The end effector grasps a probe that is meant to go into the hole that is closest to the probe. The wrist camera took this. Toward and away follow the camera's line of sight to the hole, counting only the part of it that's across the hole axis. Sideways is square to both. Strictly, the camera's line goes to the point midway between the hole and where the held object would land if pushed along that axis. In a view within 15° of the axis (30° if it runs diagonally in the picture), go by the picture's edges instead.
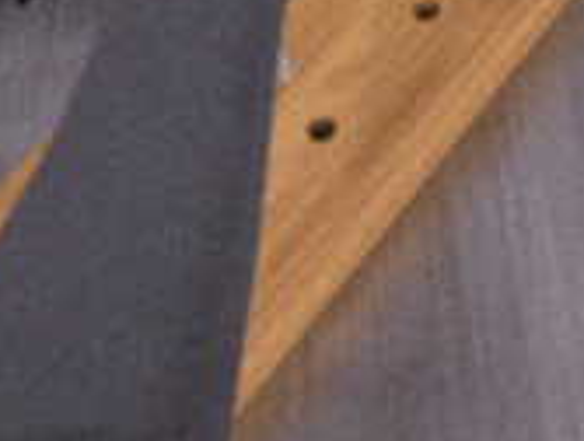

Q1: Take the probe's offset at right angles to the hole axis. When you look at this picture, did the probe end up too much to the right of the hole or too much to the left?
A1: left

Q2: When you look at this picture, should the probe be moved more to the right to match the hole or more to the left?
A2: right

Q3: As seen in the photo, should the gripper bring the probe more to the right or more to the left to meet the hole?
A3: It should bring it more to the right.

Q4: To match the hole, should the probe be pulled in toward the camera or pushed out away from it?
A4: Pulled in
